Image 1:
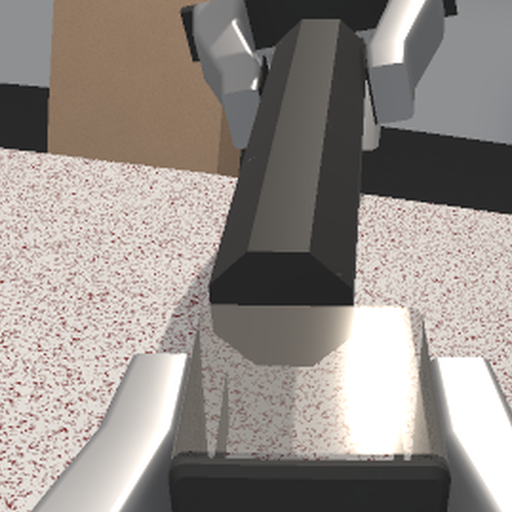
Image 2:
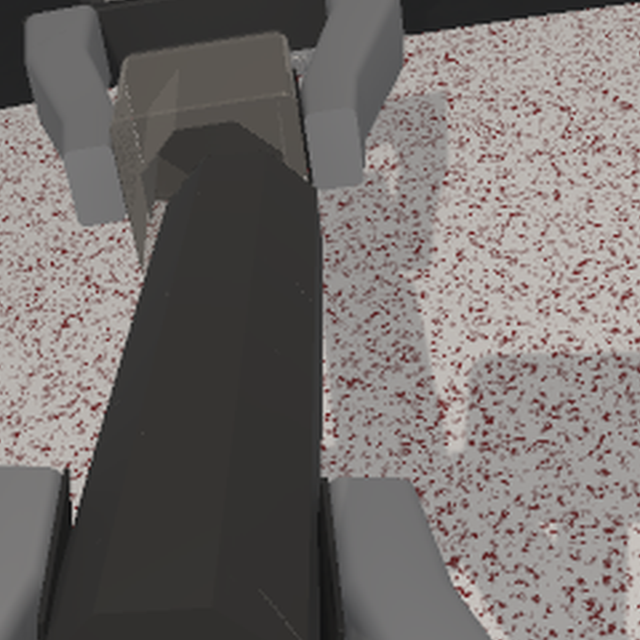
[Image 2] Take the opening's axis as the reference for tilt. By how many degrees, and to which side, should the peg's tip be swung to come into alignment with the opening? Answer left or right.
4 degrees, left
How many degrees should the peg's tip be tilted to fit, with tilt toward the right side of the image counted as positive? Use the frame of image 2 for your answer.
-4°
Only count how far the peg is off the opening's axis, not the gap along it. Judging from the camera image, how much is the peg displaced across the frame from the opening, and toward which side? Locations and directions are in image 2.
5 mm toward the right
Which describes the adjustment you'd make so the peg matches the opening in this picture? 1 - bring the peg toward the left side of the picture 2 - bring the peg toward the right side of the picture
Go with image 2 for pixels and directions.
1
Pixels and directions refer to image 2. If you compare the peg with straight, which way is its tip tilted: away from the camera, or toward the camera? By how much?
Away from the camera, 5 degrees
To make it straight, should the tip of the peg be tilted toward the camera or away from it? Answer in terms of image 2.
The tip should be tilted 5° toward the camera.
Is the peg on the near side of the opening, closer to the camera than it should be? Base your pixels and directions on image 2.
Yes
